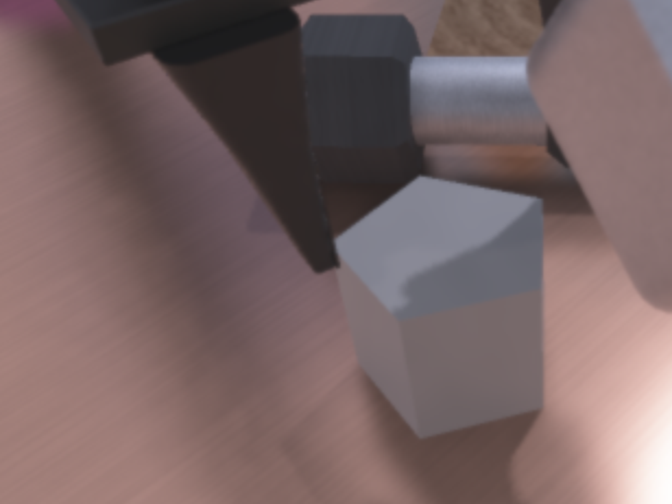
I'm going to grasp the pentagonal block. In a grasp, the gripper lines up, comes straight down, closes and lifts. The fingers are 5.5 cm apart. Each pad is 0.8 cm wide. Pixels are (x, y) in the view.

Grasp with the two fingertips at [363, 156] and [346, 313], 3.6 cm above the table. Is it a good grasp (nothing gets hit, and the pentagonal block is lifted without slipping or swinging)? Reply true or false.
false
